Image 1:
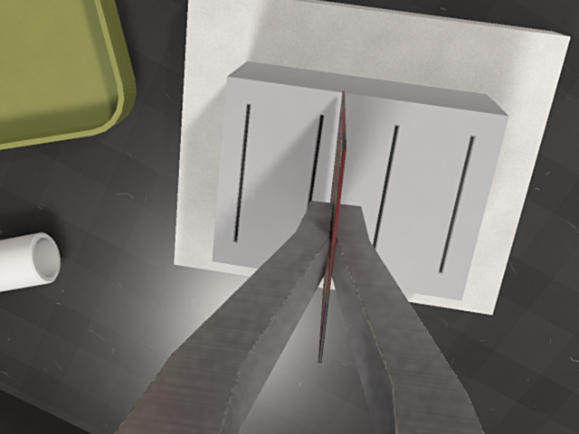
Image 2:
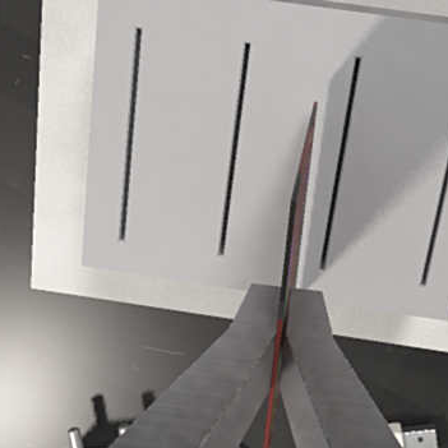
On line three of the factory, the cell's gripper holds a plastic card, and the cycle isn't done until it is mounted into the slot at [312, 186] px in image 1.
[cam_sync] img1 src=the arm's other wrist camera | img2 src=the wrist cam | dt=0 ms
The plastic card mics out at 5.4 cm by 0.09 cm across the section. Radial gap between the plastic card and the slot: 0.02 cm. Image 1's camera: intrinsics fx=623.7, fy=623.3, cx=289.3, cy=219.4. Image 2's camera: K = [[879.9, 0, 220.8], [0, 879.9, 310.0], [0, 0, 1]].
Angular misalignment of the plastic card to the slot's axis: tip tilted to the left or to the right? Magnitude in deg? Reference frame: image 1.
Left, 1 deg
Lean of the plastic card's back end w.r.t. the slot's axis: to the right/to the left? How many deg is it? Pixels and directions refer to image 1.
Right, 1 deg
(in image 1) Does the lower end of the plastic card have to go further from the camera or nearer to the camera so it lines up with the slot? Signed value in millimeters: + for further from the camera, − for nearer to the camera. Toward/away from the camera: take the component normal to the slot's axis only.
10.7
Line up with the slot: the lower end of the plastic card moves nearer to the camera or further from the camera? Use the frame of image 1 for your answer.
Further
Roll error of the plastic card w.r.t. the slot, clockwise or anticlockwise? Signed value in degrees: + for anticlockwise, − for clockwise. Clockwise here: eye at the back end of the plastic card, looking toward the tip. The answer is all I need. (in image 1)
2
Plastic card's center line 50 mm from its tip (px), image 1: [333, 212]
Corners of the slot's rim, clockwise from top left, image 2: [354, 62], [360, 63], [324, 266], [319, 266]
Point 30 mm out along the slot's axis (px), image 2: [341, 198]
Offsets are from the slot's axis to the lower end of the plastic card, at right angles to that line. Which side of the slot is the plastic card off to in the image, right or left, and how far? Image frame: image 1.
Right, 6.9 mm
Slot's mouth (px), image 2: [339, 169]
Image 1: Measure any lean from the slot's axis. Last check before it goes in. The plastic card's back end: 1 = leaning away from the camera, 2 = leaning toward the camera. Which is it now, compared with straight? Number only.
2
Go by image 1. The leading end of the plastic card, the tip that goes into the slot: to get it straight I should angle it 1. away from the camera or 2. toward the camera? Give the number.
2
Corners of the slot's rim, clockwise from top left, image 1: [320, 117], [323, 118], [304, 249], [301, 249]
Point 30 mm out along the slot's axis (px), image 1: [305, 215]
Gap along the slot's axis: 4.7 mm
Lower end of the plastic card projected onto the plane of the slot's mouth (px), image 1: [335, 162]
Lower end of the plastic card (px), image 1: [335, 166]
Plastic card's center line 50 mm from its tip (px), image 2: [290, 281]
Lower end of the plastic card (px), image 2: [303, 209]
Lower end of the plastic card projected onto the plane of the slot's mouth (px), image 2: [303, 204]
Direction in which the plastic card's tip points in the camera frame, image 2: [0.14, -0.39, 0.91]
